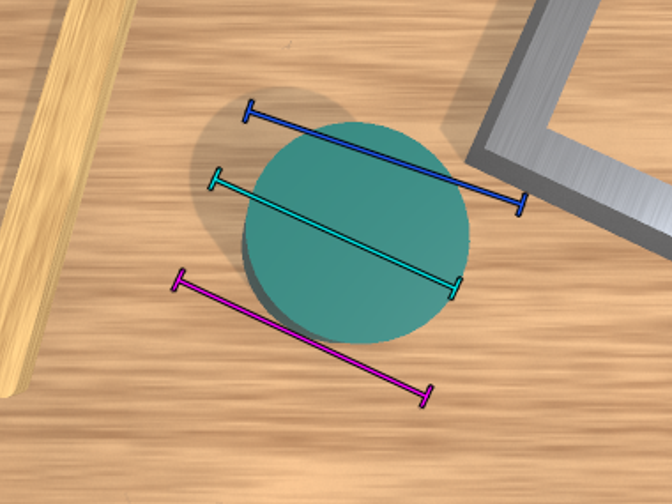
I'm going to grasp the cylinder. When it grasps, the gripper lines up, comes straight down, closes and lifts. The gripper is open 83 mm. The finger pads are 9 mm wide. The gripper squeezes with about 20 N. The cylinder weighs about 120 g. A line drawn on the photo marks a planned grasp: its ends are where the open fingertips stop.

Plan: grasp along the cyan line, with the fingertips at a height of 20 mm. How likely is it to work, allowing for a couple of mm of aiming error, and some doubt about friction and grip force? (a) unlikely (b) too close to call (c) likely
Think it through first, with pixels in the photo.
Open fingertips: [214, 179] and [455, 288]
Way in: clear.
The fingers overlap it by 19 mm from their tips.
Width at the pads: 64 mm
Once gripped, the pads press on it head-on.
Weight: about 120 g
Center of mass: [345, 238], 1 mm horizontally from the middle of where it's gripped
The pads can hold that.
Answer: c
